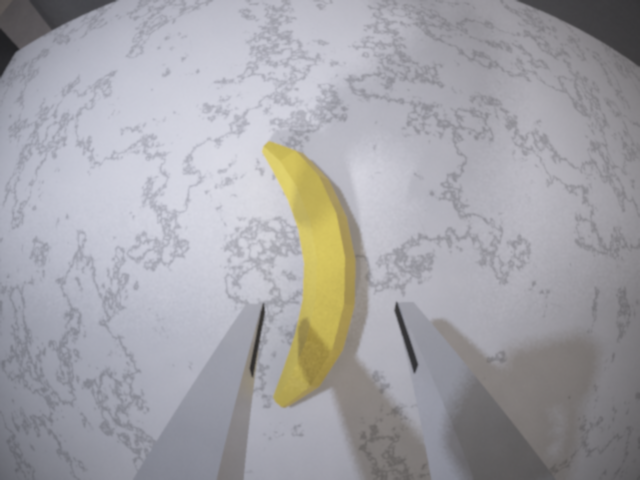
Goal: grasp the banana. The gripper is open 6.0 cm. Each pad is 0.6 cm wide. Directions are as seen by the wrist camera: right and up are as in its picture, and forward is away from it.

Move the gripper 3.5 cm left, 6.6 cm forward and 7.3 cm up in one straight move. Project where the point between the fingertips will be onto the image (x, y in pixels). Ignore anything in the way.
(275, 178)

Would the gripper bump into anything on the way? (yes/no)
yes

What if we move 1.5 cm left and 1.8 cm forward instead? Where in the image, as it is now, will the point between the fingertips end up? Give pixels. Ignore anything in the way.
(301, 300)

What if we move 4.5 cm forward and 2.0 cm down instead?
(327, 322)

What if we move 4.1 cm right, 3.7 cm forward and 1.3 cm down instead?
(397, 312)
